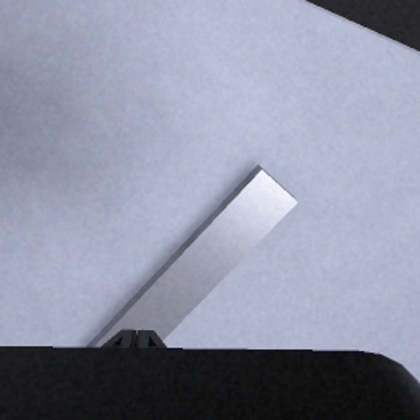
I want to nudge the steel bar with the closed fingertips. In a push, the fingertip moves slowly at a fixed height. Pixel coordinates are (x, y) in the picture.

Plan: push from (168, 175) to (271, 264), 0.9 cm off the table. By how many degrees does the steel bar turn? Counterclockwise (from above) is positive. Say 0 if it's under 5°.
-29
